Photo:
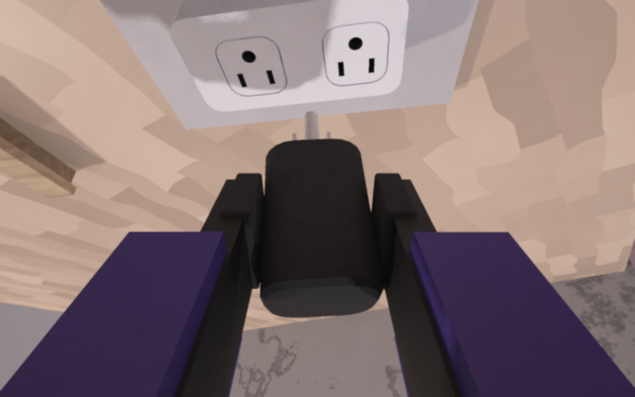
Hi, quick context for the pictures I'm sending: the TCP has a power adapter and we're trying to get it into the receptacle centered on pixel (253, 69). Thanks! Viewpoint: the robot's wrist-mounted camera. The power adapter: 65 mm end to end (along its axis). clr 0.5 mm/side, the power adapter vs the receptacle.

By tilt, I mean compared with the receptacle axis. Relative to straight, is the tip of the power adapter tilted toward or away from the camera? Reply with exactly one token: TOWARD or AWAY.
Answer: AWAY
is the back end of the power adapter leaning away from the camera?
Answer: no
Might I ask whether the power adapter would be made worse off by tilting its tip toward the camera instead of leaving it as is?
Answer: No
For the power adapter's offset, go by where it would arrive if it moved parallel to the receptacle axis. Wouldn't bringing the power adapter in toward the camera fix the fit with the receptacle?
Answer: No
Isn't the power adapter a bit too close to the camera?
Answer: Yes
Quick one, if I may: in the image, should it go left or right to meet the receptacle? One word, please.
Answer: left
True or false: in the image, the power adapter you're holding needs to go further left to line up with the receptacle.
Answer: True
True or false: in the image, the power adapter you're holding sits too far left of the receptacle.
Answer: False
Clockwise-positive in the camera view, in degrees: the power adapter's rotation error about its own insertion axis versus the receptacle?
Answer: 7°
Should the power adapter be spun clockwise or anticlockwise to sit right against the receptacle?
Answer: anticlockwise
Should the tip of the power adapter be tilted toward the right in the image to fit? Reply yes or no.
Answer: yes
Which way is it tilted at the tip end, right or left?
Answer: left
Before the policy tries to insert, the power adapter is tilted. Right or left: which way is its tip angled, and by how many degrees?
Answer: Left, 2 degrees
